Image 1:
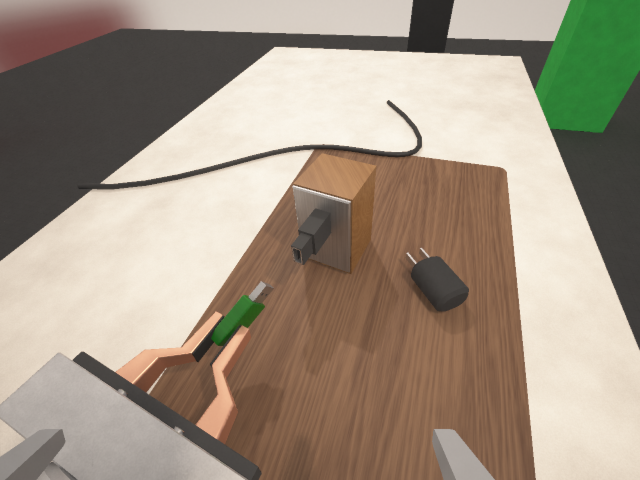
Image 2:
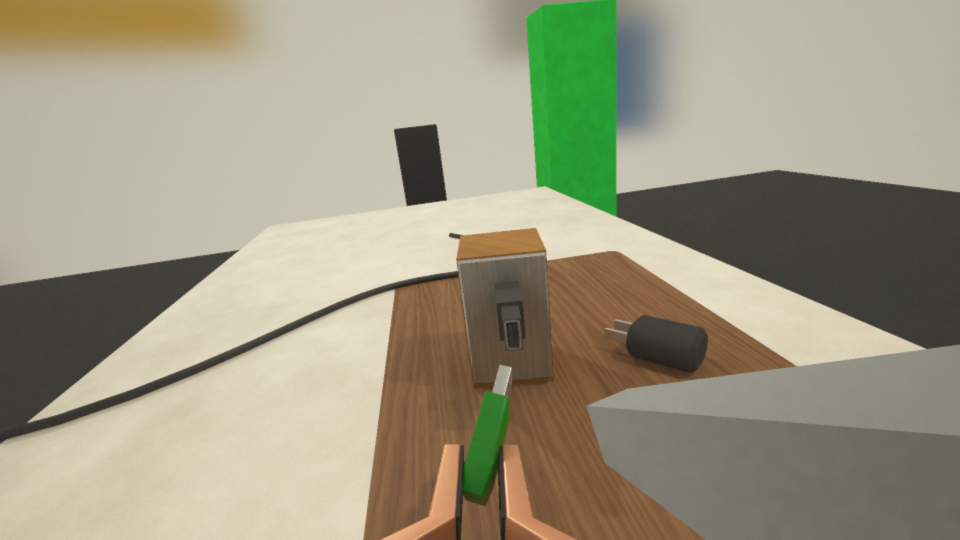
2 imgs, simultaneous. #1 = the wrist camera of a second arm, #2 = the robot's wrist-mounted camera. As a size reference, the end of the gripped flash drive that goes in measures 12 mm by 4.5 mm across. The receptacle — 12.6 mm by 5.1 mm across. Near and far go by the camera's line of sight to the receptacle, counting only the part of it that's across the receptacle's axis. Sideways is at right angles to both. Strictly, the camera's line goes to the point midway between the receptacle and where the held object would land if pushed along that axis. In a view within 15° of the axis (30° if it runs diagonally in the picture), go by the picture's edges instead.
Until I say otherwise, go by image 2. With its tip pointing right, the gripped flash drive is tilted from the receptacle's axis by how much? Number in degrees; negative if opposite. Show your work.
Tip at (506, 373)
30 mm back along its center line: (484, 456)
If it were straight, that would be at (511, 430)
The difference has a component of 30.6 px left
At about 3.19 px/mm, that's 30.6 / 3.19 = 9.6 mm
Its back end leans asin(9.6 / 30) = 19° that way, so its tip points right
Answer: 19
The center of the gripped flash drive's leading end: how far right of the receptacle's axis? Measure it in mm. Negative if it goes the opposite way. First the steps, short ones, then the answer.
Tip at (506, 373), receptacle at (513, 335)
Gap along the axis ≈ 27.3 mm
Pushed straight in, it lands at (502, 336)
Its miss has a component of 10.3 px left
Scale that way ≈ 2.34 px/mm
Offset = 10.3 / 2.34 = 4.4 mm
Answer: -4.4
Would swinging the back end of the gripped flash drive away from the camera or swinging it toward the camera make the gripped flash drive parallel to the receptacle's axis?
Toward
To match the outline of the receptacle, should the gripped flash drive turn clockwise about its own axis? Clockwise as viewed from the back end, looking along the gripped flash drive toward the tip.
No
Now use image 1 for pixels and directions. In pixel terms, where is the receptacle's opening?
(297, 255)
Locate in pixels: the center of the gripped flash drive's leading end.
(267, 284)
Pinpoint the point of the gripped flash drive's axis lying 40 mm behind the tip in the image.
(224, 337)
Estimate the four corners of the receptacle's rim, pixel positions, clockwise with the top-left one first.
(292, 247), (299, 250), (301, 263), (294, 261)
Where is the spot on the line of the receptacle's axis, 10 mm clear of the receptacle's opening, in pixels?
(289, 266)
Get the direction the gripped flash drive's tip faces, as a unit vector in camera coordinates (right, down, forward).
[0.63, -0.77, 0.07]
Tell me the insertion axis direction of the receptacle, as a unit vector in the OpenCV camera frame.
[0.45, -0.65, 0.62]
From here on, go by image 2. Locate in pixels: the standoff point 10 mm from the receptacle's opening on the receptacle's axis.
(514, 347)
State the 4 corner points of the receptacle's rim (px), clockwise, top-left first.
(505, 322), (517, 321), (520, 347), (508, 348)
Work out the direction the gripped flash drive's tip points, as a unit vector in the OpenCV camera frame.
[0.27, -0.76, 0.60]
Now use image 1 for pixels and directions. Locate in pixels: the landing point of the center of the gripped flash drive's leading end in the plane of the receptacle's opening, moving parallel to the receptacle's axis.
(291, 253)
